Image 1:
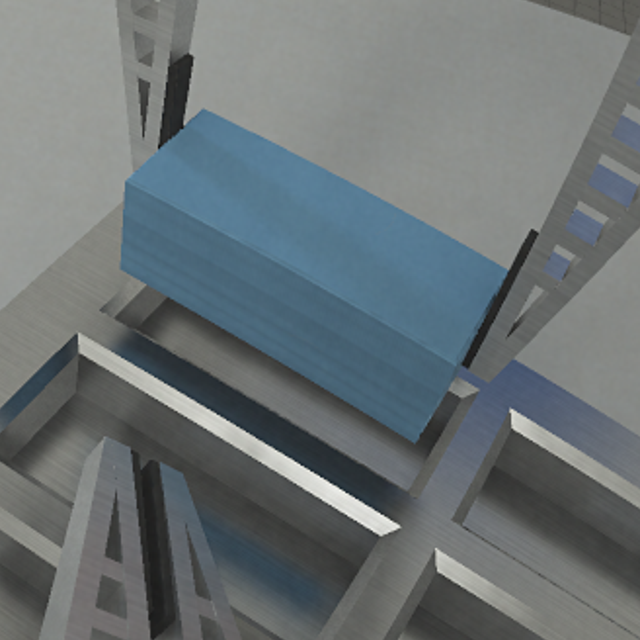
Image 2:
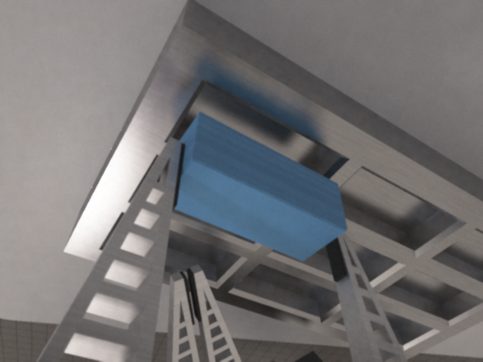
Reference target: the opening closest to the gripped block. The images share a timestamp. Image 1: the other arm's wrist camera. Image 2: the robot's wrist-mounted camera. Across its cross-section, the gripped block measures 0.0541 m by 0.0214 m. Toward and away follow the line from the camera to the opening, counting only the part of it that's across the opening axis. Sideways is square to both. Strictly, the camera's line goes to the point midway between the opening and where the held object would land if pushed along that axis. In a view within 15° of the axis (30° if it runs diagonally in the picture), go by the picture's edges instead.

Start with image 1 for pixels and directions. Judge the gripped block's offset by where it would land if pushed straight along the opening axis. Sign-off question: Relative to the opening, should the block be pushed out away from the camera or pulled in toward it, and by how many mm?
Out away from the camera, 1 mm
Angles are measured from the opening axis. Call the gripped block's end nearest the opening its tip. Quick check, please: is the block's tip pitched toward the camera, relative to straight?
No
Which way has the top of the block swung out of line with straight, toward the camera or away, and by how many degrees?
Toward the camera, 5.1°
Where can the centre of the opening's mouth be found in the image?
(294, 349)
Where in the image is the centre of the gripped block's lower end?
(296, 311)
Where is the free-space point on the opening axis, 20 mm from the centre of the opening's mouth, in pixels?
(322, 264)
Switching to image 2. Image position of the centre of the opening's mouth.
(259, 150)
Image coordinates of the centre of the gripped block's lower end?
(255, 169)
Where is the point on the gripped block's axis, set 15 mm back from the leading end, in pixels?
(255, 202)
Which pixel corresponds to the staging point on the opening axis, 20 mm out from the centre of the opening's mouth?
(262, 188)
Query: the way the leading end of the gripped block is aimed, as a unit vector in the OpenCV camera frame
[0.03, -0.71, 0.70]
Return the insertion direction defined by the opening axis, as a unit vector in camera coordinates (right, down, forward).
[-0.02, -0.66, 0.75]
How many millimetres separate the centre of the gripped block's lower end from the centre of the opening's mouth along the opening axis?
10 mm
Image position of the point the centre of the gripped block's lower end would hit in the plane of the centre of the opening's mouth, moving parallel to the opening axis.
(253, 151)
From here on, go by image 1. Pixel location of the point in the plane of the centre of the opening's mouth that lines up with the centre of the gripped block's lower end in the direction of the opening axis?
(283, 350)
